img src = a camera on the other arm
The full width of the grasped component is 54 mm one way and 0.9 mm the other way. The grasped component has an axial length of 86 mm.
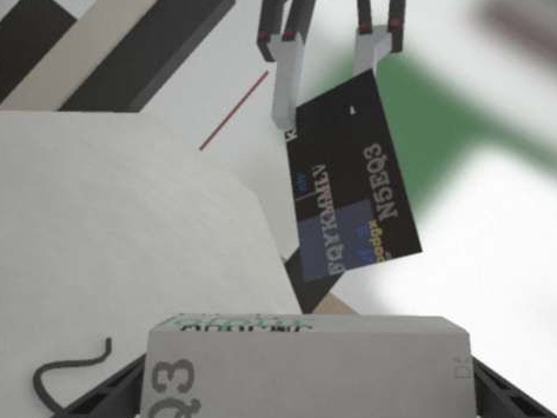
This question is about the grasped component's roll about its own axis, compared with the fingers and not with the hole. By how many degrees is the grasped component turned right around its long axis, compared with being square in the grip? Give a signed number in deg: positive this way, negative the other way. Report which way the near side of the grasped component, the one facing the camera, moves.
-22
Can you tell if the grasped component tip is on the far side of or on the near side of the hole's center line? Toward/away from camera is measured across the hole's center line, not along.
Far side
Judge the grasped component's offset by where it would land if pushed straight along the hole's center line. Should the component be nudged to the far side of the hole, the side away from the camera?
No
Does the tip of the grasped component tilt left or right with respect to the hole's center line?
Right
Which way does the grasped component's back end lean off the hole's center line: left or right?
Left
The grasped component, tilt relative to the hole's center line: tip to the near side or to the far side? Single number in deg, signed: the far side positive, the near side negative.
-11
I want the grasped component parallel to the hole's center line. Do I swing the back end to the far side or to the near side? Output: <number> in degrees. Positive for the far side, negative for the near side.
-11
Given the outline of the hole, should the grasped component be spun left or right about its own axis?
Right
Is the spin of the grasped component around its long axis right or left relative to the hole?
Left
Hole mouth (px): (308, 318)
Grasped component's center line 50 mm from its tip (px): (336, 156)
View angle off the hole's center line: 79°
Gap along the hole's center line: 14.1 mm
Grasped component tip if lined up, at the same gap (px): (309, 273)
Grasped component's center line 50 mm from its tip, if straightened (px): (356, 147)
